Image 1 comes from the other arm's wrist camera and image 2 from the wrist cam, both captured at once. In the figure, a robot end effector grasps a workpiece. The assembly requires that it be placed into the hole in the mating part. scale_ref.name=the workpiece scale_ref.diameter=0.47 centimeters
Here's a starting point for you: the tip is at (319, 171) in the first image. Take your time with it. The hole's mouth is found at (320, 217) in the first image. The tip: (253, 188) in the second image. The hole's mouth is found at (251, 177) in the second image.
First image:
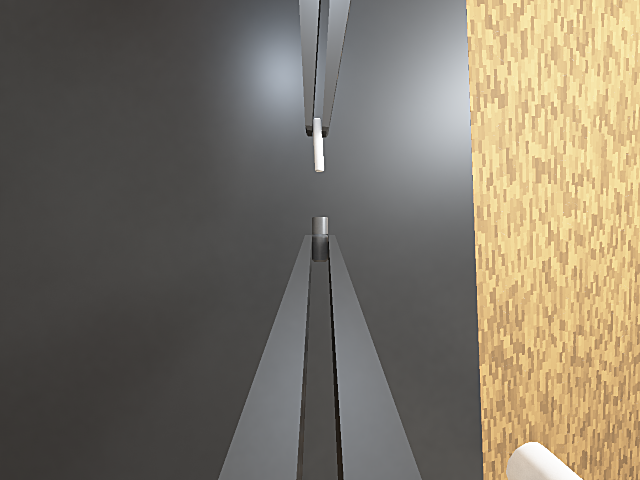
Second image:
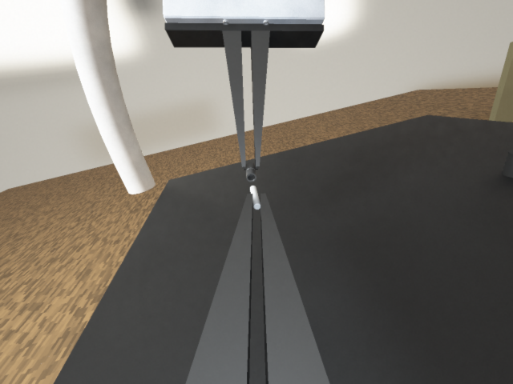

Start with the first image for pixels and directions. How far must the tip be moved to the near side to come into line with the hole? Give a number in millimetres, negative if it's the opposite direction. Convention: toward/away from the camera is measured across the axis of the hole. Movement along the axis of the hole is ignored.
-4

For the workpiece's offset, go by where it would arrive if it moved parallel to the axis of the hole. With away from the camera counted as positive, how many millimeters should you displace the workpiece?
4 mm

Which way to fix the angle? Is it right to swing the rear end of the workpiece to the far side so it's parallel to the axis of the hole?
yes

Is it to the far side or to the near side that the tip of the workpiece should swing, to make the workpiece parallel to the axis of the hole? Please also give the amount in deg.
5° to the near side

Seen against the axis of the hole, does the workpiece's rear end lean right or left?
left

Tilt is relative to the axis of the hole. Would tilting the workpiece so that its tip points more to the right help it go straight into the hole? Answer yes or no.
no
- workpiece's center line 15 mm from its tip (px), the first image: (318, 142)
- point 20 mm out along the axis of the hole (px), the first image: (320, 181)
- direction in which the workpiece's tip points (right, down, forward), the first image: [0.06, 1.00, 0.05]
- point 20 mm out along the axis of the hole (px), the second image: (252, 189)
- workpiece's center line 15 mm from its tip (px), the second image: (255, 197)
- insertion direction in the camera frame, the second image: [-0.07, -0.54, 0.84]
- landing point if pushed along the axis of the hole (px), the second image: (251, 173)
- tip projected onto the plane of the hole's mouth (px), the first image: (319, 216)

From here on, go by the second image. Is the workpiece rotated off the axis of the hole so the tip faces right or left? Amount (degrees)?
4° left

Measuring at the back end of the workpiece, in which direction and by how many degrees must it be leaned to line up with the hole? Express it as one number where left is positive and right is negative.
+4°
